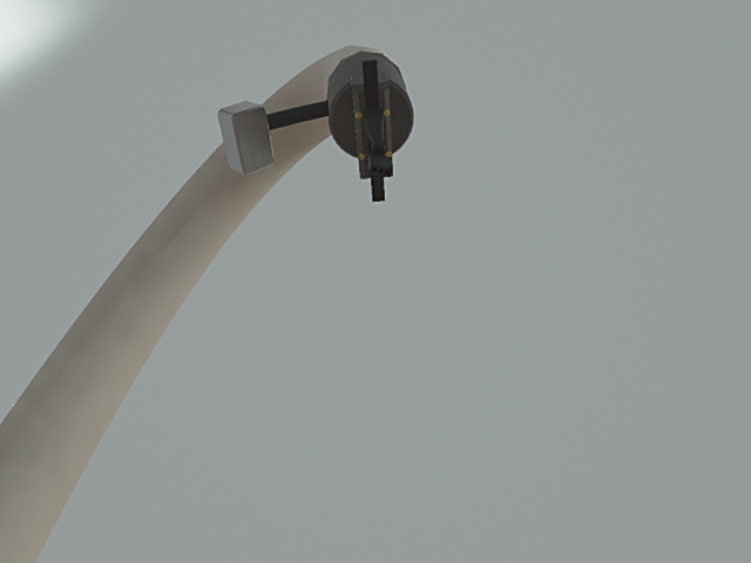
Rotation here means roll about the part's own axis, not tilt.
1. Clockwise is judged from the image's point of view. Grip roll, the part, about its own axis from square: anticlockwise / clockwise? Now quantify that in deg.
17 degrees clockwise
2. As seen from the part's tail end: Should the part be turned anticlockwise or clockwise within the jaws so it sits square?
Clockwise
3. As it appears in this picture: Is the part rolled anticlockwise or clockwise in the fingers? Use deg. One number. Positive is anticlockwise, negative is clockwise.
-17
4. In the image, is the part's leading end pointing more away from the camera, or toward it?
Toward
